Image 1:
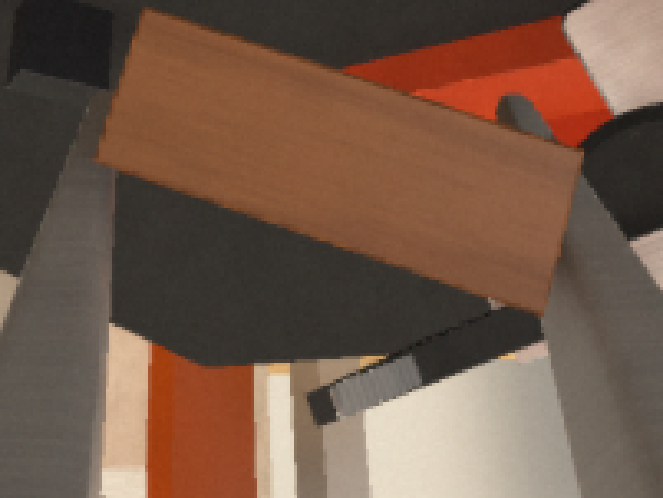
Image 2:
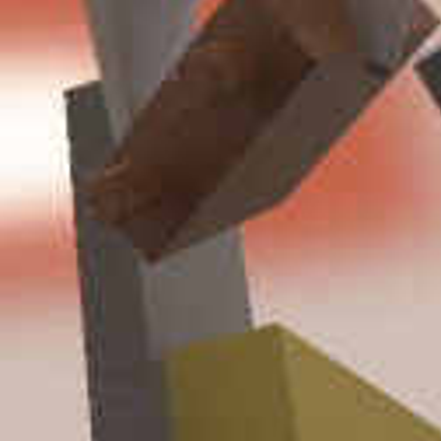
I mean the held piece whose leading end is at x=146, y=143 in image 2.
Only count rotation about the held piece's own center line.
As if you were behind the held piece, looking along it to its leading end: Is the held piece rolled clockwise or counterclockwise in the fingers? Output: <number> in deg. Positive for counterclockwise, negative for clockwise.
-18
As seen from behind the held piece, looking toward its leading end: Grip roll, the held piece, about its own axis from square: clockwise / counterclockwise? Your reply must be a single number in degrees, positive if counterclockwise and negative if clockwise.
-18
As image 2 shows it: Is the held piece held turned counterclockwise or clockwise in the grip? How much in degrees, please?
counterclockwise, 18°
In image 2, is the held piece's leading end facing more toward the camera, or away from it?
toward
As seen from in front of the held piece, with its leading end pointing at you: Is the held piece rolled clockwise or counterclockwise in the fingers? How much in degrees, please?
counterclockwise, 18°
